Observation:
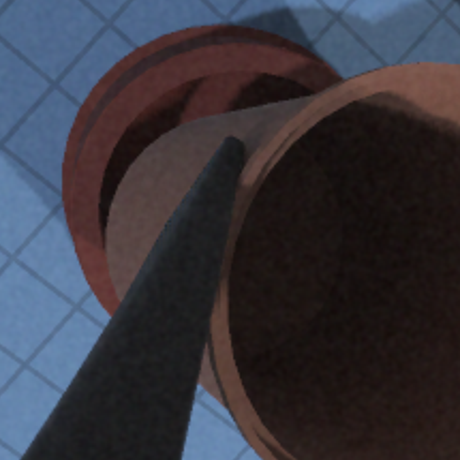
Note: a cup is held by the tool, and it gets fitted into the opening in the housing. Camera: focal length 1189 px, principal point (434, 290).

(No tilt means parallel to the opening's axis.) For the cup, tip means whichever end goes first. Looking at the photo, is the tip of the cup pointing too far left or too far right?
It's pointing too far left.
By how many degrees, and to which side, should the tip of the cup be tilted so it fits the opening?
13.2° to the right
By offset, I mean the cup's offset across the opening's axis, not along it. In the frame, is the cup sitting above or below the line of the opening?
Below
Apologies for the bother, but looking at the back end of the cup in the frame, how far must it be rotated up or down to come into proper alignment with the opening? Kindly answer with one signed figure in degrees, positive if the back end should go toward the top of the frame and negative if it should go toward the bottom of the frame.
-5.3°
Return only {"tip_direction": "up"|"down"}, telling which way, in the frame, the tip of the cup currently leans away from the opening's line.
{"tip_direction": "down"}
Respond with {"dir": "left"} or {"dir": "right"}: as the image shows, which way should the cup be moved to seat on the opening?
{"dir": "right"}
